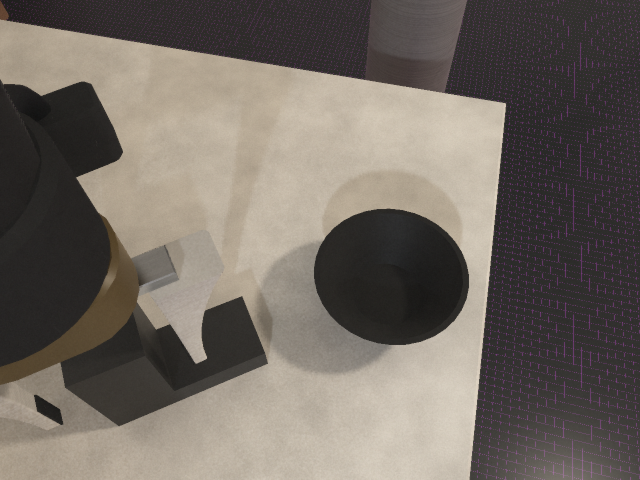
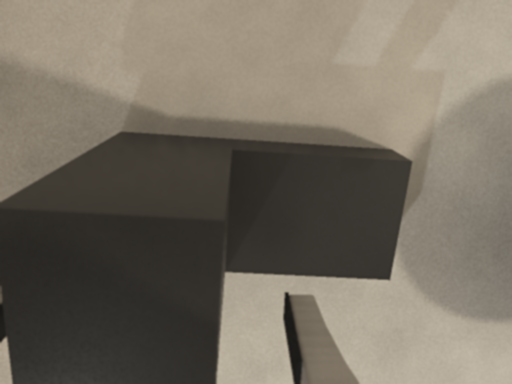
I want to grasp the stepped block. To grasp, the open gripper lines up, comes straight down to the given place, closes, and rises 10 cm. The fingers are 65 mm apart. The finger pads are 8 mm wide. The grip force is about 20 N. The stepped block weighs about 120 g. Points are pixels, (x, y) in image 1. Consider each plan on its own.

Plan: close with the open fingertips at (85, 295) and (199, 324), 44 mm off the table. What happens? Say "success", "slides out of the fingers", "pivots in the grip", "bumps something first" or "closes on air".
slides out of the fingers

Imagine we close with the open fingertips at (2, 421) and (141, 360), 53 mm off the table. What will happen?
A finger hits the stepped block on the way in.

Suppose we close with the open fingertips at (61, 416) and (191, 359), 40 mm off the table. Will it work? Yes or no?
Yes

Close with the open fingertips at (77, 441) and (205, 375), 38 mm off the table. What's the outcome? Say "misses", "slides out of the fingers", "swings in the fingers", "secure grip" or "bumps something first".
misses

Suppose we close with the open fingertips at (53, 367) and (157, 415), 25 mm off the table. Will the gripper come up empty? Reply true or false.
true

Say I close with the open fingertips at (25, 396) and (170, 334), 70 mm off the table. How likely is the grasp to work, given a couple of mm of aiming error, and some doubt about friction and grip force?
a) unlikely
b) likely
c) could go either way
c

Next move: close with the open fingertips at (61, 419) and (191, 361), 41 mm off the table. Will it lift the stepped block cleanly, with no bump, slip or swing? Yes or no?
Yes

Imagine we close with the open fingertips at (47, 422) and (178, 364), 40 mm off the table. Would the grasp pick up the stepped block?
Yes

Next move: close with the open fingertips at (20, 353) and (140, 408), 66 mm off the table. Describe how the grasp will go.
It slips out as the fingers close.

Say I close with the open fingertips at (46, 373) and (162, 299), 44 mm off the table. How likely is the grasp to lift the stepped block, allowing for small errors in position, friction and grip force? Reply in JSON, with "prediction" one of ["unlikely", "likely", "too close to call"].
{"prediction": "likely"}
